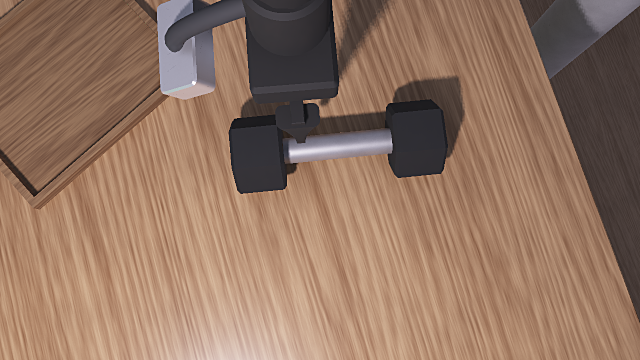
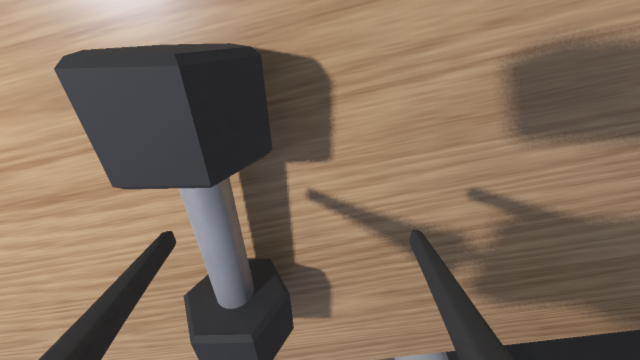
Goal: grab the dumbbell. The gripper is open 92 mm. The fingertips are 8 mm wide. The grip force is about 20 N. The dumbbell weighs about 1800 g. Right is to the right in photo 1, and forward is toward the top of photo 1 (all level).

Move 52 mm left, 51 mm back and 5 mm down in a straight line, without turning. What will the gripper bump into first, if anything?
Nothing
